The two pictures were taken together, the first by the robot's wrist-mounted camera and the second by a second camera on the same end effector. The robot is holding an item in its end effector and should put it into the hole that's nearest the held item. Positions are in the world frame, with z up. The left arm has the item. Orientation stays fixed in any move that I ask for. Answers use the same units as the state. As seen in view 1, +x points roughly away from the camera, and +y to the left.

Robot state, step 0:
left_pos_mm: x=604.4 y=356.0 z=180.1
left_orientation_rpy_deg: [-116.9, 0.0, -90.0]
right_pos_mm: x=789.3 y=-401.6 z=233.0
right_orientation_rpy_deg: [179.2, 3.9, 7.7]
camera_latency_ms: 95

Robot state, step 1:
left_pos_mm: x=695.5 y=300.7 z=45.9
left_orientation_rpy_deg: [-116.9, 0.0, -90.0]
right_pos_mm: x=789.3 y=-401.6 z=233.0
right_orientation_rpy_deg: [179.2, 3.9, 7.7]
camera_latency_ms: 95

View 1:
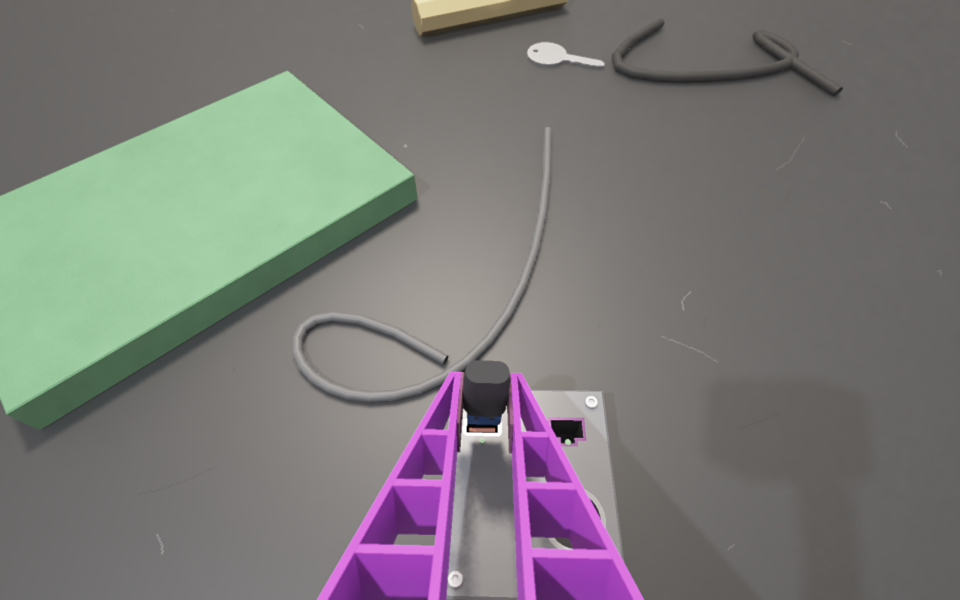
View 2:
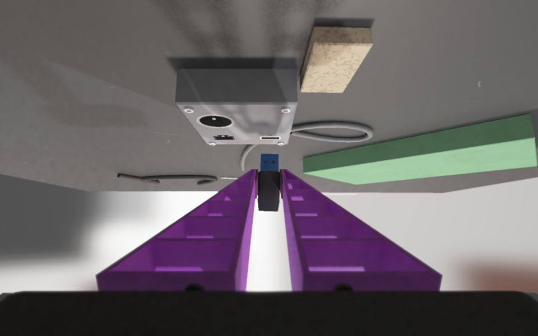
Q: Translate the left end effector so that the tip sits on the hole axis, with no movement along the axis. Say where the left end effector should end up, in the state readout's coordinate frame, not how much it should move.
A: x=696.7 y=301.2 z=45.9
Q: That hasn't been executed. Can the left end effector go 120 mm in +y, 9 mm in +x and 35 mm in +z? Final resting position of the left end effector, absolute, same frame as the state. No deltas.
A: x=704.5 y=420.7 z=80.9
